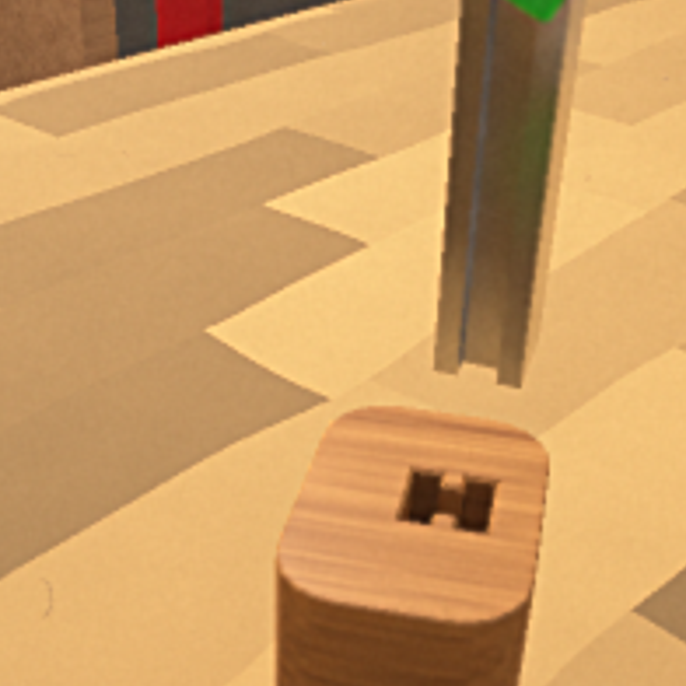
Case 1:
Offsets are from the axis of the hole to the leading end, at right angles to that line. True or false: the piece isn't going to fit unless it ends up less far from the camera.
False
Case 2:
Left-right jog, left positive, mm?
2.7 mm
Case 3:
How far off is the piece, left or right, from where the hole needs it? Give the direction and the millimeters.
2.7 mm right
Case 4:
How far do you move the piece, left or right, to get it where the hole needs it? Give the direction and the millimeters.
2.7 mm left
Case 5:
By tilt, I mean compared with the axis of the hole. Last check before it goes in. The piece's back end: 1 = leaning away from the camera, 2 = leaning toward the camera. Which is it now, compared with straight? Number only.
2
